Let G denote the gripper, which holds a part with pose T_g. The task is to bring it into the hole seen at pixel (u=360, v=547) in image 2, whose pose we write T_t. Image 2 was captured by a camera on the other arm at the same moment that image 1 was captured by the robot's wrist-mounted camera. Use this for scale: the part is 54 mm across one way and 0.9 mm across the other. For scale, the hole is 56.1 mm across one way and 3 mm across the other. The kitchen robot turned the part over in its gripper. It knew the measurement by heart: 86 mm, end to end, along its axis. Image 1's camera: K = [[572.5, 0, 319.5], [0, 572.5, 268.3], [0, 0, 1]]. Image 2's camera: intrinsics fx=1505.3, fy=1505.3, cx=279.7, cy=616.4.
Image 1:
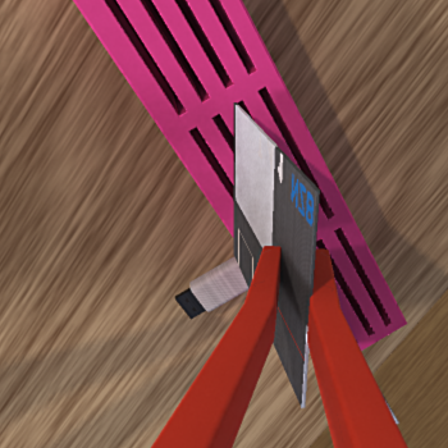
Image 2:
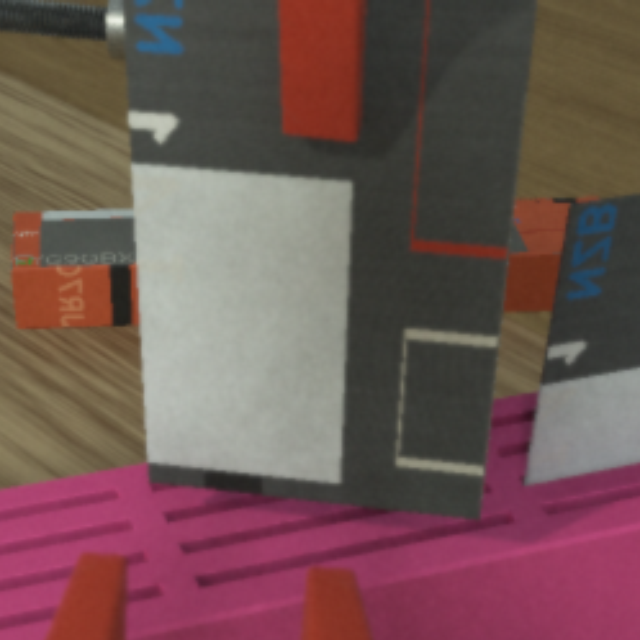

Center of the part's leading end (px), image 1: [234, 183]
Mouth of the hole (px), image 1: [235, 195]
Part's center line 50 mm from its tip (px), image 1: [269, 242]
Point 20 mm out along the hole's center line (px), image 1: [244, 217]
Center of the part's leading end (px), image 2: [312, 500]
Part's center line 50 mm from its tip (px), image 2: [319, 204]
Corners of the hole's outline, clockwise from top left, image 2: [195, 575], [508, 510], [516, 520], [201, 586]
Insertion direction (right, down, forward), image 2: [-0.03, 0.75, 0.66]
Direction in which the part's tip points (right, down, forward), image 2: [-0.01, 0.78, 0.62]
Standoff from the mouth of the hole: 9.4 mm
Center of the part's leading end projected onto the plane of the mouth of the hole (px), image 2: [309, 546]
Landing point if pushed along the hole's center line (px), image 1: [230, 174]

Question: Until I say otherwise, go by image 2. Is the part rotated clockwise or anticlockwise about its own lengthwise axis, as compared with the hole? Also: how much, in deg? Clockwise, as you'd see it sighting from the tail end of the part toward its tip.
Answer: Clockwise, 31 deg

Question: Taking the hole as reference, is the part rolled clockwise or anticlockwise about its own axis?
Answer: Clockwise

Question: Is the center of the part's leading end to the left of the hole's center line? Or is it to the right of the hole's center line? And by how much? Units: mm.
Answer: Left, 8.3 mm

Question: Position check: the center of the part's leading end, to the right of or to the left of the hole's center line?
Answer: Left

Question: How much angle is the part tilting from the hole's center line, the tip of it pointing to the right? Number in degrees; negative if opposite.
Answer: 1

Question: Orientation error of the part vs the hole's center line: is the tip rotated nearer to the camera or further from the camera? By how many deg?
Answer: Nearer, 3 deg

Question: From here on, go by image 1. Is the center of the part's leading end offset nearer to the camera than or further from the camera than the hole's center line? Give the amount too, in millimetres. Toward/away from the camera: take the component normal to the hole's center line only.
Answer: Nearer, 8.2 mm

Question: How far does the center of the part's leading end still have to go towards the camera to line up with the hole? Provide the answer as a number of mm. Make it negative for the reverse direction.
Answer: -8.2
